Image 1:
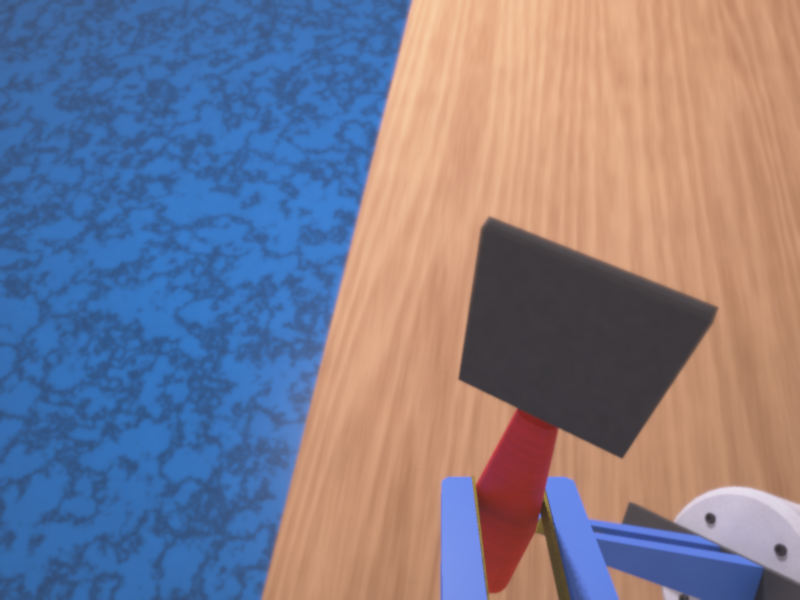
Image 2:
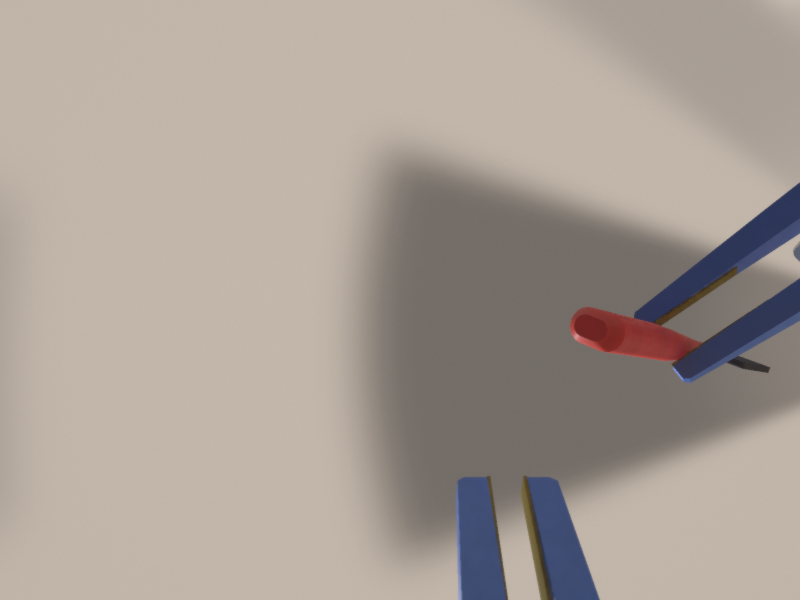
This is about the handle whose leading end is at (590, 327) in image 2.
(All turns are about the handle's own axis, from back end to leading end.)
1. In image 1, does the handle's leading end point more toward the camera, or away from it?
away
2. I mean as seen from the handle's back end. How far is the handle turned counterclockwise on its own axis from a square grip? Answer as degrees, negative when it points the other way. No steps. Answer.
-30
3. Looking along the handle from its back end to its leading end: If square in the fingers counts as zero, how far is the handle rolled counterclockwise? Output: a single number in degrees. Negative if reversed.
-30
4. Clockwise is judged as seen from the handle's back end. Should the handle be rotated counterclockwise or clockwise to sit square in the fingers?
counterclockwise
